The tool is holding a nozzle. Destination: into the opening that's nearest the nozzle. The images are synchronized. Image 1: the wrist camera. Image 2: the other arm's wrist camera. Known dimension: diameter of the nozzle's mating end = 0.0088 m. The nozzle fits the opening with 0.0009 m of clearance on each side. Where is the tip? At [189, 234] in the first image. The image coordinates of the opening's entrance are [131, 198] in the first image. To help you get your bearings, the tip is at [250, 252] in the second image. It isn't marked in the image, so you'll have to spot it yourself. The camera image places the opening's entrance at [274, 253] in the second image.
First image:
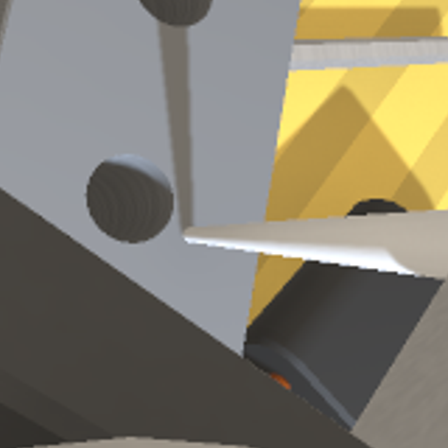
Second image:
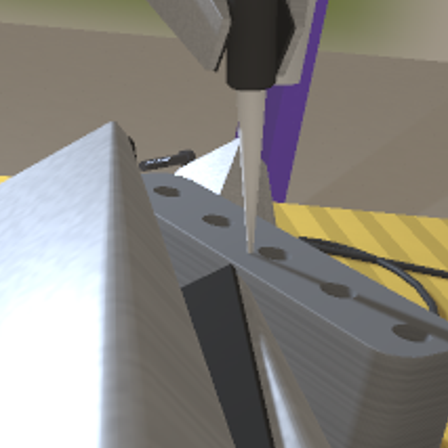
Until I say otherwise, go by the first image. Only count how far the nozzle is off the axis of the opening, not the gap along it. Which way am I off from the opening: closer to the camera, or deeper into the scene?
Deeper into the scene.
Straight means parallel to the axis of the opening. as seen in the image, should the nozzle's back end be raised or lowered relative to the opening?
it should be raised.
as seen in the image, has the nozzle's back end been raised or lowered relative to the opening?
it's been lowered.
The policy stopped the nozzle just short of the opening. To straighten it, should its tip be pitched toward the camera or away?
Its tip should be pitched away from the camera.
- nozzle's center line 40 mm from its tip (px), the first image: [436, 243]
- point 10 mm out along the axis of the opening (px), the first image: [173, 188]
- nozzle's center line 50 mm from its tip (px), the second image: [251, 95]
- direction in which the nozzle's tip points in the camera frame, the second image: [0.06, 0.91, 0.40]
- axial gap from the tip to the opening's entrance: 0.3 mm
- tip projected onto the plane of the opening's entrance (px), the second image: [250, 252]
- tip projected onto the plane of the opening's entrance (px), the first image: [187, 234]
